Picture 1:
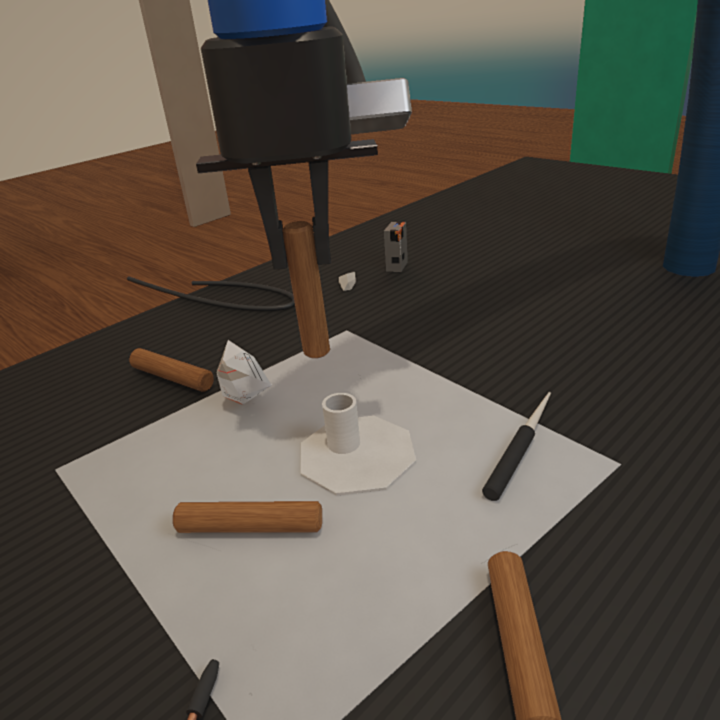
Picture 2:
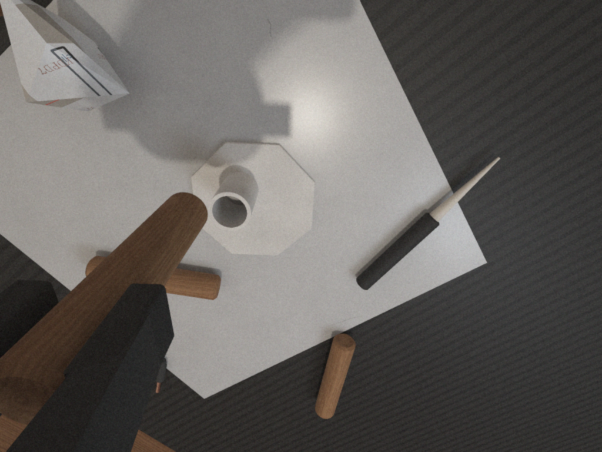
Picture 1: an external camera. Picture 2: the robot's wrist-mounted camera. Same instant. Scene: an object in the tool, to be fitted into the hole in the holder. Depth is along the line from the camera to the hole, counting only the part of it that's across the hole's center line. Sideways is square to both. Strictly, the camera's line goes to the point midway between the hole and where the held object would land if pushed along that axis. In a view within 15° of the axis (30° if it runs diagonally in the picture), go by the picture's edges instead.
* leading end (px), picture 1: (317, 353)
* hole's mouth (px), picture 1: (339, 402)
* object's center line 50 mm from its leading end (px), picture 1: (306, 288)
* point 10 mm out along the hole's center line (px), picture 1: (337, 390)
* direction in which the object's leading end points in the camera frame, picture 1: [0.10, 0.85, 0.51]
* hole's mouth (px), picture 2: (229, 212)
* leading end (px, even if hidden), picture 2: (188, 210)
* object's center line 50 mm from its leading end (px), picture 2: (134, 274)
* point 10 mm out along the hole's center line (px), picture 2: (226, 219)
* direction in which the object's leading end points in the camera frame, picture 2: [0.02, -0.45, 0.89]
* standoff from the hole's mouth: 33.3 mm
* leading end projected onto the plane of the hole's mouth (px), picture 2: (207, 185)
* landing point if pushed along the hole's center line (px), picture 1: (322, 392)

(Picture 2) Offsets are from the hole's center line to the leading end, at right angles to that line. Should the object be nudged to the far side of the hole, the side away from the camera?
Yes

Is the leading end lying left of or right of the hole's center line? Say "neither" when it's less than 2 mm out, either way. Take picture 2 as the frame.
left

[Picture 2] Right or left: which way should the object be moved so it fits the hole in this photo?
right

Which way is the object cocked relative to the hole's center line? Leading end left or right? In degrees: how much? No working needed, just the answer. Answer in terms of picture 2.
right, 1°

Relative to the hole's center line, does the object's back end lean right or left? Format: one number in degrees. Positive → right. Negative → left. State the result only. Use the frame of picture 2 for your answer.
-1
